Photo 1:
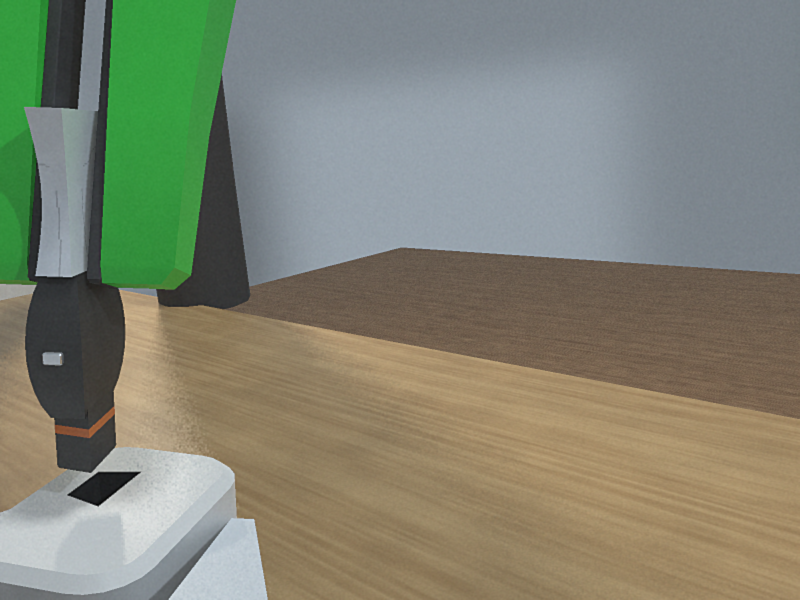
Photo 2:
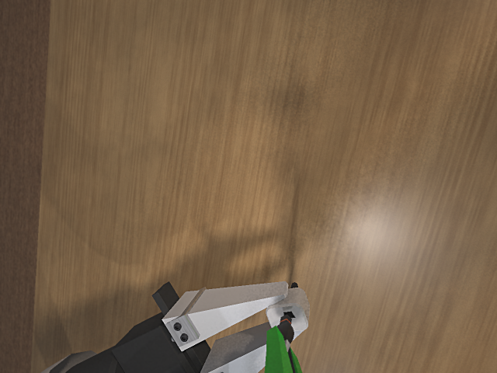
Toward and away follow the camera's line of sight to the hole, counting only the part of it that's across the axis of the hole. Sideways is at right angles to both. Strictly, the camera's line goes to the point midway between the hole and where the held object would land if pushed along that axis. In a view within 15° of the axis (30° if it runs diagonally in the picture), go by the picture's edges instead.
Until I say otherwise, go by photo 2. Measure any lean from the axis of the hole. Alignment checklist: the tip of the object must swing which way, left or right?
right
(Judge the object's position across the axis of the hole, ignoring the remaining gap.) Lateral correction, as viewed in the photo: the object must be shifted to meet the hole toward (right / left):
Right
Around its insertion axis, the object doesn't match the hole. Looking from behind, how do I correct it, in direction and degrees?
Clockwise by 14°
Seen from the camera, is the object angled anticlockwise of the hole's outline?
Yes
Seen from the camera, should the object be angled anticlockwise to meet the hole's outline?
No
